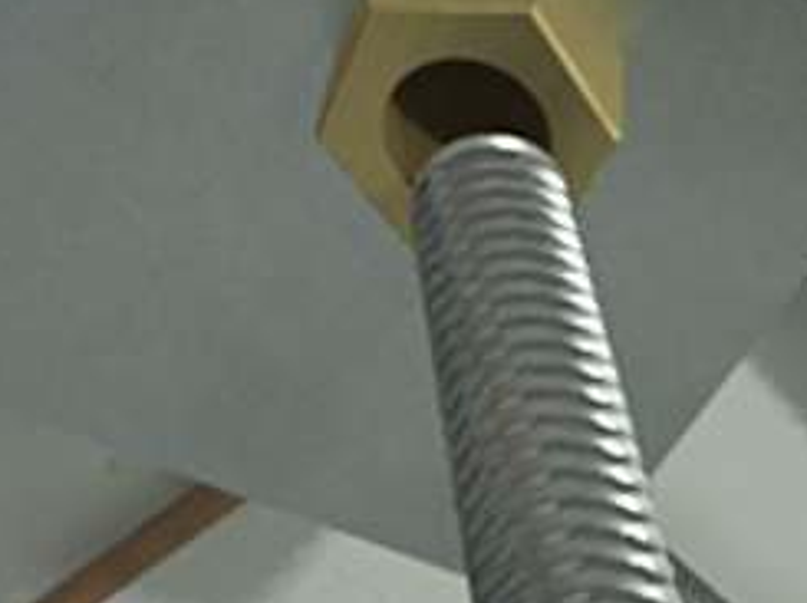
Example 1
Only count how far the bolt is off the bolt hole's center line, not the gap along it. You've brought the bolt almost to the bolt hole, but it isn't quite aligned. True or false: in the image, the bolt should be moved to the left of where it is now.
True

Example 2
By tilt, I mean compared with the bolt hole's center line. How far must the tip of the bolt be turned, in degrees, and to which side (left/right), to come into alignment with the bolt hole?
11 degrees, right

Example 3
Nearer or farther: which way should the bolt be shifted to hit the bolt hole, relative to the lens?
Nearer
